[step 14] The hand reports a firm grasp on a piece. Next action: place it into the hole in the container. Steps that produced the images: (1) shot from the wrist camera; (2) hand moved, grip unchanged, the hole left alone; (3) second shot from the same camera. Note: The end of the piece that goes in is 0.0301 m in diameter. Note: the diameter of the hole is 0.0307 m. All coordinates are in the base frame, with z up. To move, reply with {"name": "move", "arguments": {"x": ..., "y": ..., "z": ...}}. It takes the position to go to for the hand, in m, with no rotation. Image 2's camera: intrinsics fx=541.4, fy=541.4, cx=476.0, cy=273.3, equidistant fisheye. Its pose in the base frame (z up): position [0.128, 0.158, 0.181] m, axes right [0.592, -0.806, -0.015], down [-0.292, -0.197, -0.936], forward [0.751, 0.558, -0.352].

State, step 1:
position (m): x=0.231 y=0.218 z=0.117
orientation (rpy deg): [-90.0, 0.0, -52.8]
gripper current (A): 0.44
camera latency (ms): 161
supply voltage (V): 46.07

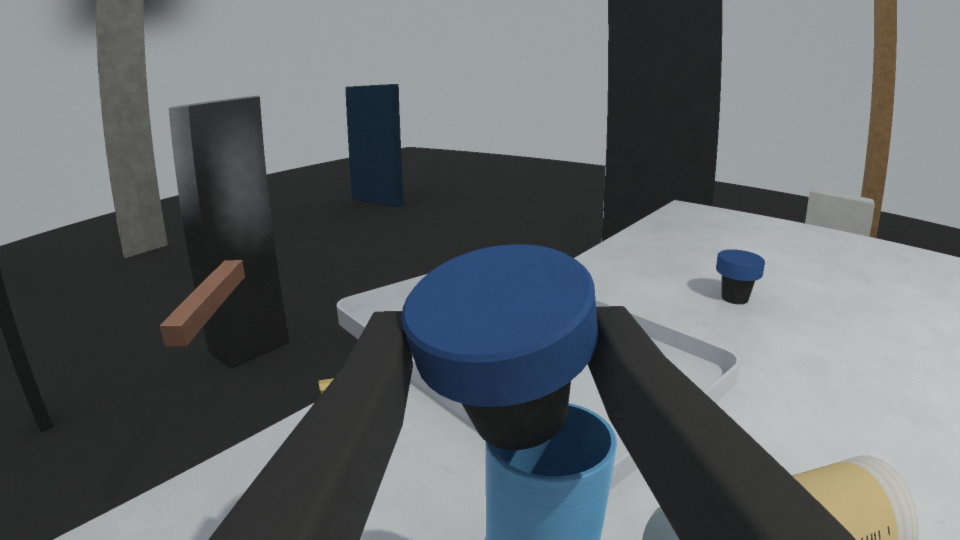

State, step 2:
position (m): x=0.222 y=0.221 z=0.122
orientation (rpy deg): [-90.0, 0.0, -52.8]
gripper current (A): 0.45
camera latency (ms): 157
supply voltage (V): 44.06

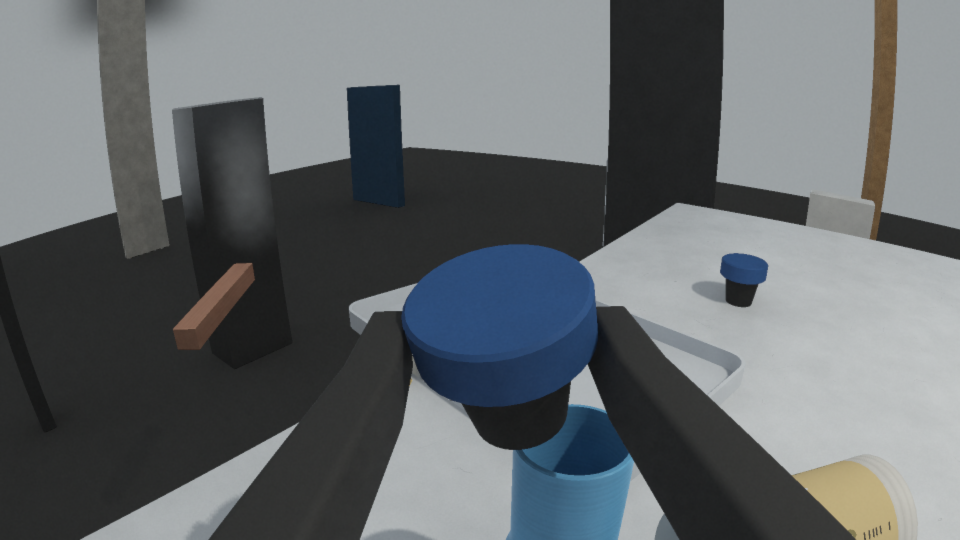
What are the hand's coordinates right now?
x=0.222 y=0.221 z=0.122
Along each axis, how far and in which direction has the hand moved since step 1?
x=-0.009 y=0.003 z=0.005
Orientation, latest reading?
[-90.0, 0.0, -52.8]
